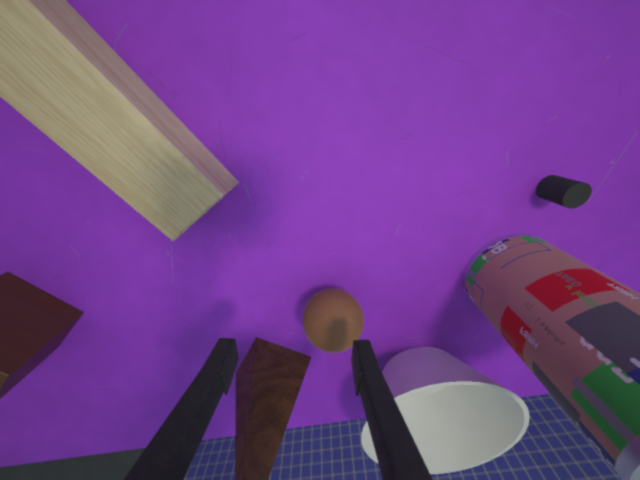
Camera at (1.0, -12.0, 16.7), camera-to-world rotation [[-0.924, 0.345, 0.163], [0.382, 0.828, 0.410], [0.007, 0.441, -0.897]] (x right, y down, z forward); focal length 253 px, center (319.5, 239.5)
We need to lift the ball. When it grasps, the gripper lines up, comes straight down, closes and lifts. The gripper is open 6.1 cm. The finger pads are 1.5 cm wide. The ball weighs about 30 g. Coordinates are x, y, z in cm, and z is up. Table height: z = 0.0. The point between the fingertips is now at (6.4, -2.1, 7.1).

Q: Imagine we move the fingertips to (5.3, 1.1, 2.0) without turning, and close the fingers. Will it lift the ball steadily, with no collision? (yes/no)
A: yes
